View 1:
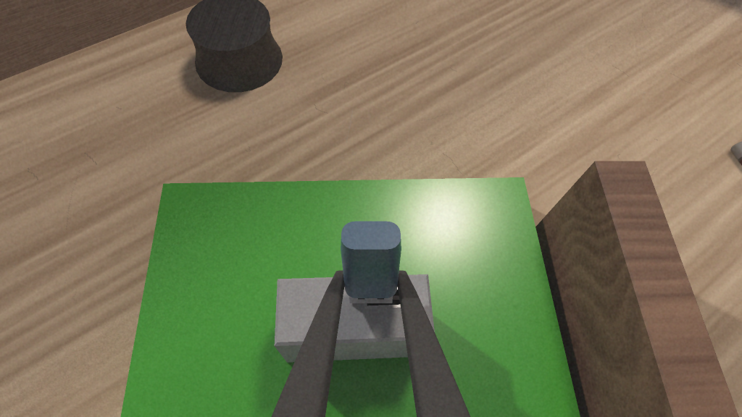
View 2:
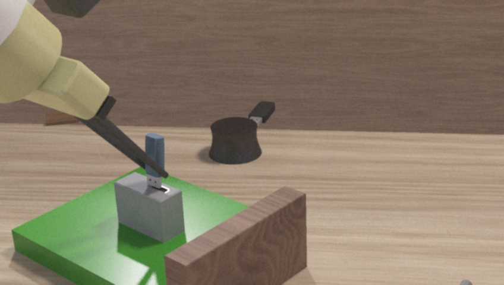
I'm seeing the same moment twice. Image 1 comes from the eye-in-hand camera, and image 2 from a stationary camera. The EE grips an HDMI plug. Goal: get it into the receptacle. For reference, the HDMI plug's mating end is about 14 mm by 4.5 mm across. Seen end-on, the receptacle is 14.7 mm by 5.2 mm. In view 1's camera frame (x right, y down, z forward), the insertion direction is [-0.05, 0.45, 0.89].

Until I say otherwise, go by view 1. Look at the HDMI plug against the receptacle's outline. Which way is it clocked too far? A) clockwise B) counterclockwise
A
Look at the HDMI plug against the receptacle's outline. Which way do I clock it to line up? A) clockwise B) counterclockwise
B
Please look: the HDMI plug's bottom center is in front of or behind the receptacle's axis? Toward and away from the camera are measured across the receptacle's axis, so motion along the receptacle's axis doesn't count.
in front
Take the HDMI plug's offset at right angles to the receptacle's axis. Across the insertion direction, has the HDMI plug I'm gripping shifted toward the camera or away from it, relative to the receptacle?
It has shifted toward the camera.
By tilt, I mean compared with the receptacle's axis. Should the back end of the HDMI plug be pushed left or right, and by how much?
Right, 5°
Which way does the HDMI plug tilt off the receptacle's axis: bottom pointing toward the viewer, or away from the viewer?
toward
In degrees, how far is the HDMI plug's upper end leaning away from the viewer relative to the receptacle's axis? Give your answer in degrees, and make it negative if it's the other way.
7
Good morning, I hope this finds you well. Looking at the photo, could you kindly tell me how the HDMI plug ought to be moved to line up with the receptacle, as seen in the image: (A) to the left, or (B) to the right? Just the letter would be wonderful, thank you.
B
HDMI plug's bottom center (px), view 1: [371, 297]
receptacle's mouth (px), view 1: [388, 297]
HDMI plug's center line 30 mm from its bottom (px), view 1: [371, 252]
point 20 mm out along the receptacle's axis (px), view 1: [394, 278]
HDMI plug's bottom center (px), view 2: [155, 185]
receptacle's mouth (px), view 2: [160, 188]
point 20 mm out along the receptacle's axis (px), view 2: [158, 164]
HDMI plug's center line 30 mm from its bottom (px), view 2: [154, 147]
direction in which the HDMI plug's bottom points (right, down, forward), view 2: [-0.02, 0.96, 0.29]
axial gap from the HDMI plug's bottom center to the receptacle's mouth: 0.7 mm
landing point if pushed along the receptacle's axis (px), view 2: [155, 186]
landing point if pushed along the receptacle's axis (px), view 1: [370, 297]
